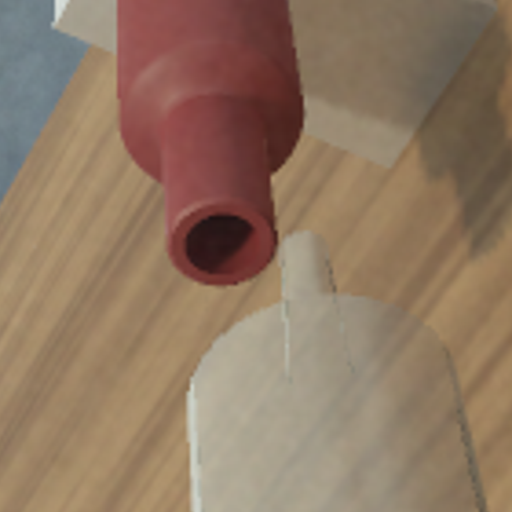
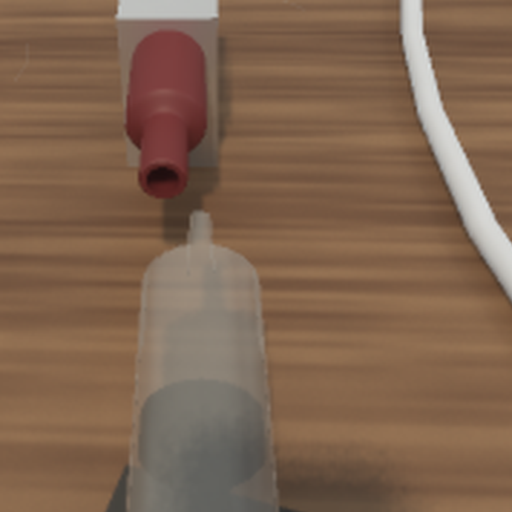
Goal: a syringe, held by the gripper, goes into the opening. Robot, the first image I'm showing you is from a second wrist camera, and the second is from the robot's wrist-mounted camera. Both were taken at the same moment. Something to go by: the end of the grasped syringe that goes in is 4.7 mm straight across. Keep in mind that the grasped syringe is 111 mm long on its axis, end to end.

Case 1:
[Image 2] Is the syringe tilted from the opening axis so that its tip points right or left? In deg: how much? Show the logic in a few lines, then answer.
Tip at (200, 218)
50 mm back along its center line: (201, 450)
If it were straight, that would be at (201, 450)
The difference has a component of 0.0 px left
At about 7.32 px/mm, that's 0.0 / 7.32 = 0.0 mm
Its tail end leans asin(0.0 / 50) = 0° that way
So: 0°

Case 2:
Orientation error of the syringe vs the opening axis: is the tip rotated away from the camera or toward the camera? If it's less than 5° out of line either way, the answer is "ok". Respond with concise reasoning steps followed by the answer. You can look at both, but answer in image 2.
If it were straight, the syringe would be seen about 39° from end-on
It's seen about 39° from end-on
Its tail end leans 39 - 39 = 0°
So: ok

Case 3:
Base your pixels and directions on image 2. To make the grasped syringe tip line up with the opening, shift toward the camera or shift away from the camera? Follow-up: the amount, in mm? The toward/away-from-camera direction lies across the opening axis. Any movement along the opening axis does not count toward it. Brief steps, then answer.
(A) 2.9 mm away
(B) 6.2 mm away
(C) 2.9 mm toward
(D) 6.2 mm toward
Image 2: tip at (200, 218), opening at (162, 180)
Image 1: tip at (303, 250), opening at (222, 244)
Let g be the gap along the axis, d the offset away from image 2's camera, and s the offset to the right in image 2
s ≈ 7.0 mm
In image 2 it looks 6.6 mm out along the axis: 0.6 g + 0.8 d - 0.03 s = 6.6
In image 1 it looks 6.3 mm across the axis (right is positive): 0.84 d + 0.55 s = 6.3
Solving: g = 7.5 mm, d = 2.9 mm
So: C
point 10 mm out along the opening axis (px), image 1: (228, 320)
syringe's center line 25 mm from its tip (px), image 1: (333, 467)
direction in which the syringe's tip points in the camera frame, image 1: [-0.10, -0.59, 0.80]
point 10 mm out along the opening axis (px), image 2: (161, 214)
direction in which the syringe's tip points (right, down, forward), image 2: [0.02, -0.65, 0.76]
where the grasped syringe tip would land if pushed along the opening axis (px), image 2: (200, 194)
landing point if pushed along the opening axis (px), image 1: (296, 196)
